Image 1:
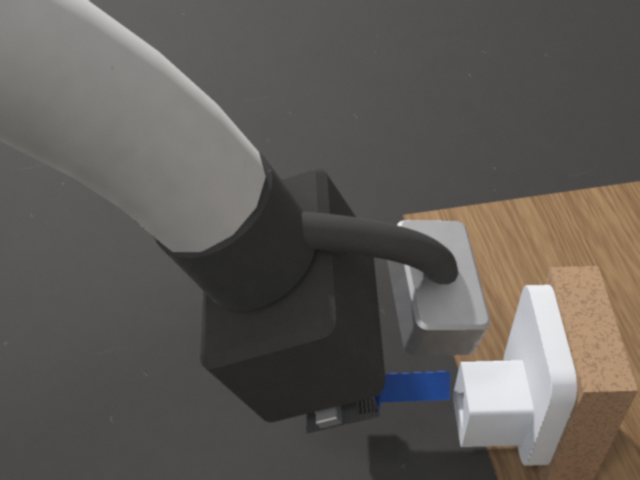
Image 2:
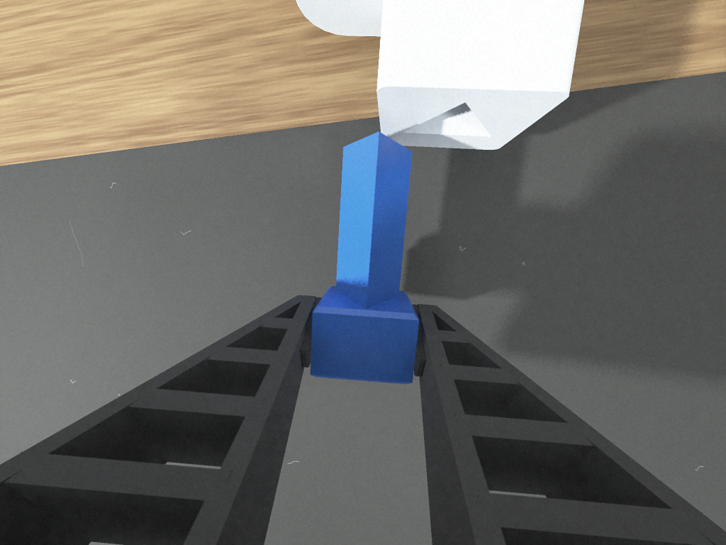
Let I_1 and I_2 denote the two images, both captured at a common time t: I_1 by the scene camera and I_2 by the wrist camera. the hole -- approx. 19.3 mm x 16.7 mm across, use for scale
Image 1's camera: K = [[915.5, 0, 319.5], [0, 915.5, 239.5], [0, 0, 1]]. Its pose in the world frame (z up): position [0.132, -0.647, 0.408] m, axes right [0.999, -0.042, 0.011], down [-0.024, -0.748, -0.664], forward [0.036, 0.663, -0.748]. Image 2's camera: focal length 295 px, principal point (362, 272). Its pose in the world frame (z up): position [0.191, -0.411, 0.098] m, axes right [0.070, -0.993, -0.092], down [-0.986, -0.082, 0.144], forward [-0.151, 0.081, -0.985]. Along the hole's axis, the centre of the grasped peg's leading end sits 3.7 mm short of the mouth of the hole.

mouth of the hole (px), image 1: (460, 404)
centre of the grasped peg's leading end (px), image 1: (448, 380)
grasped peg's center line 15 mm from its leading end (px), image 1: (417, 382)
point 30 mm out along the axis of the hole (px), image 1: (397, 406)
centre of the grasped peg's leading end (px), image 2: (378, 144)
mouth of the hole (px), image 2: (451, 125)
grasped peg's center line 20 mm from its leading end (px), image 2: (371, 238)
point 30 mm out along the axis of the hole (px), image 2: (435, 273)
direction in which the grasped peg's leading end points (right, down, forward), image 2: [0.07, -0.98, -0.17]
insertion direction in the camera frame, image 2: [0.07, -0.99, -0.15]
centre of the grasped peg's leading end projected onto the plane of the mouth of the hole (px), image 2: (379, 125)
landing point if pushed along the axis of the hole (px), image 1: (456, 380)
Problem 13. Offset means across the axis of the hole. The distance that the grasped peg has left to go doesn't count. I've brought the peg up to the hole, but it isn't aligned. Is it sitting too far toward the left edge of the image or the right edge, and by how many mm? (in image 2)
The left edge, 15 mm
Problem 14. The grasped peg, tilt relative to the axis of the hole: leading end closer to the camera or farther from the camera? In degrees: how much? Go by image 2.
1° closer
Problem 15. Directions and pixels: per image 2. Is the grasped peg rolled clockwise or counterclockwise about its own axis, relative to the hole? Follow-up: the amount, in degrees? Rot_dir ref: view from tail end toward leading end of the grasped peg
4° clockwise
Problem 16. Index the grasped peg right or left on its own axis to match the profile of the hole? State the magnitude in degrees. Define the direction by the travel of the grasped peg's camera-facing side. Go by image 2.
4° left
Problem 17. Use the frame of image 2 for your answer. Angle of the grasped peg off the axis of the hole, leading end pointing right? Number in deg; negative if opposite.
0
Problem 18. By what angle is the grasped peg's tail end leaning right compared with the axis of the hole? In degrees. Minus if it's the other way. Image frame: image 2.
0
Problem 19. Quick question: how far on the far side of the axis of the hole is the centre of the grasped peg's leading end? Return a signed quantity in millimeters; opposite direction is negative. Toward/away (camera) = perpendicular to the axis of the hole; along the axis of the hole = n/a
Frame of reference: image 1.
9
